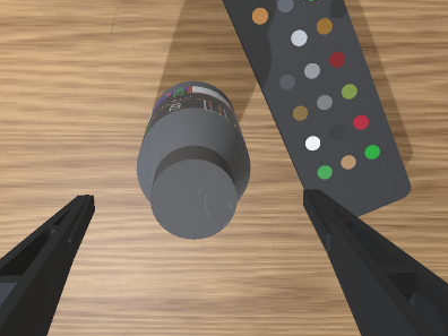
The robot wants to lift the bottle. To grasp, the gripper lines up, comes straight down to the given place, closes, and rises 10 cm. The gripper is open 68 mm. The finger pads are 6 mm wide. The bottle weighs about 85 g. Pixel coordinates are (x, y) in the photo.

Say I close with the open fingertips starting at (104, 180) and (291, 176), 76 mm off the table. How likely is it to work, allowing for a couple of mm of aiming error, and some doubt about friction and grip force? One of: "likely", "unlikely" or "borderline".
likely
